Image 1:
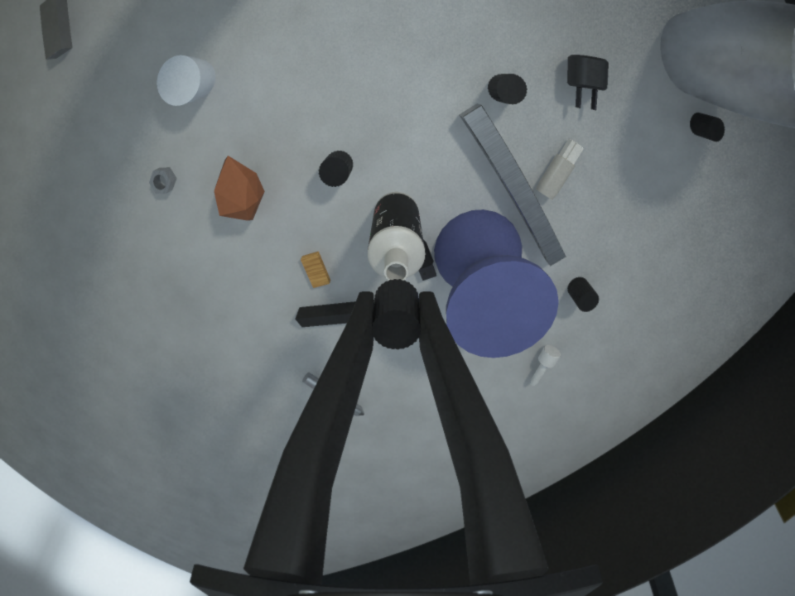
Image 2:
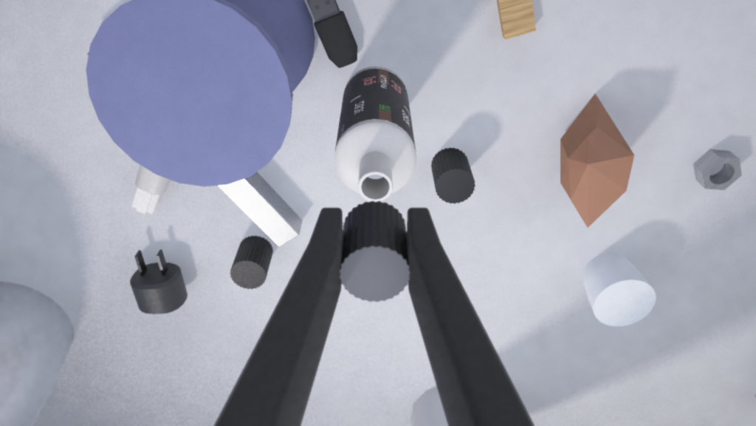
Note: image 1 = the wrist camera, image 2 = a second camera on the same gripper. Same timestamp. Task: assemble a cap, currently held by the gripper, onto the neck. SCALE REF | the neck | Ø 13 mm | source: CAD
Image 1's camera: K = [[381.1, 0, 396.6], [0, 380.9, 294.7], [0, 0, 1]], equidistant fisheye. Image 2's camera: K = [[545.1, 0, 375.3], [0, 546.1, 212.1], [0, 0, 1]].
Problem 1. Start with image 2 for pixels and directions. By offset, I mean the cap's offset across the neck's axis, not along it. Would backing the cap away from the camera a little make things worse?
Yes
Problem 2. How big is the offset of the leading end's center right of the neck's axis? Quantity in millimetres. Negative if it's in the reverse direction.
-0.3
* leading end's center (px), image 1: (396, 298)
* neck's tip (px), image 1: (396, 272)
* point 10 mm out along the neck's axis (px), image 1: (396, 282)
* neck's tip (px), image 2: (375, 187)
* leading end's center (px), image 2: (374, 227)
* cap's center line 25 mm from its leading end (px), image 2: (374, 274)
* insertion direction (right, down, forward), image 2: [0.00, -0.53, 0.85]
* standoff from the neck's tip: 26.0 mm
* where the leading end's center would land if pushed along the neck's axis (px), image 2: (374, 188)
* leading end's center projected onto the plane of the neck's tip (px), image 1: (396, 271)
